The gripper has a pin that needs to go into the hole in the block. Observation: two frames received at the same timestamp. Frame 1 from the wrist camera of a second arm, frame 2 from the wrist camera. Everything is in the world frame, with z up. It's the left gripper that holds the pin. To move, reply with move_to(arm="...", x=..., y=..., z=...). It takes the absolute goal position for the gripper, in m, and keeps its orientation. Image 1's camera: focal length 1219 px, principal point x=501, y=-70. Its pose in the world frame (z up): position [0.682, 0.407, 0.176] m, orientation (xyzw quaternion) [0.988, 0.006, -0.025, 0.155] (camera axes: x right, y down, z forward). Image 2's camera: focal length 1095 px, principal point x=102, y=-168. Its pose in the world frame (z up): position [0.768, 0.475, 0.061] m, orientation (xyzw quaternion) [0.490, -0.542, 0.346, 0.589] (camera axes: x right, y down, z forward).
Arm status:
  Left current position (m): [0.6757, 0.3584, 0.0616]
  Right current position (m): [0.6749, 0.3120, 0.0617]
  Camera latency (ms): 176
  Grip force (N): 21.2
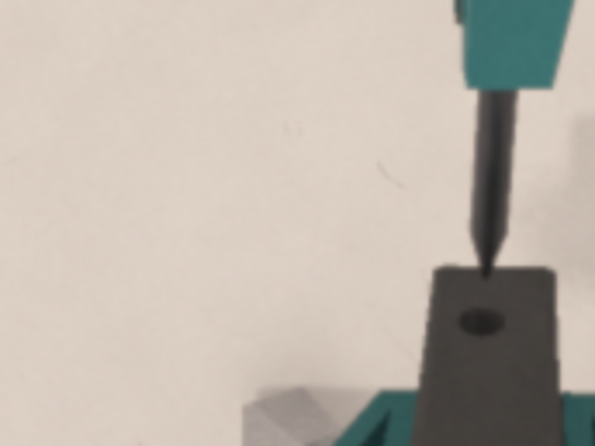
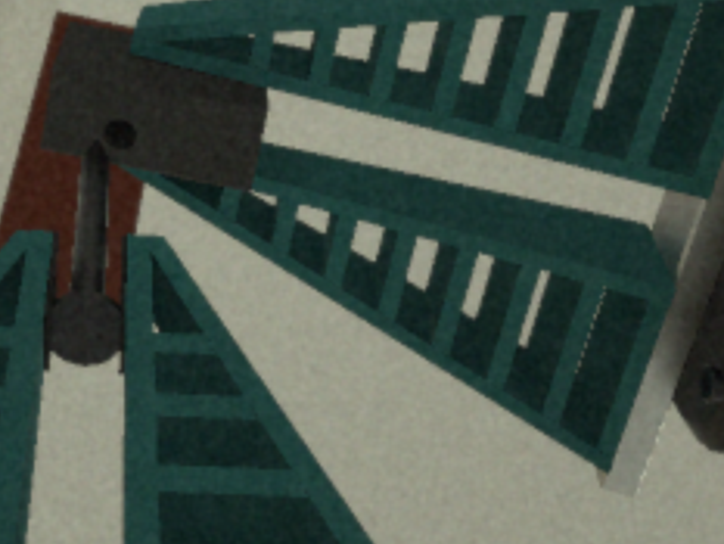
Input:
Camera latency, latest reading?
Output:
176 ms
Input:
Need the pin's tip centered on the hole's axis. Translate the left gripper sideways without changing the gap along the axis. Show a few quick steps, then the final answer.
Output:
Now at [0.6757, 0.3584, 0.0616]
Move by [-0.0002, 0.0000, 0.0032]
x: 0.6757 - 0.0002 = 0.6755
y: 0.3584 + 0.0000 = 0.3584
z: 0.0616 + 0.0032 = 0.0648
=> move_to(arm="left", x=0.6755, y=0.3584, z=0.0648)
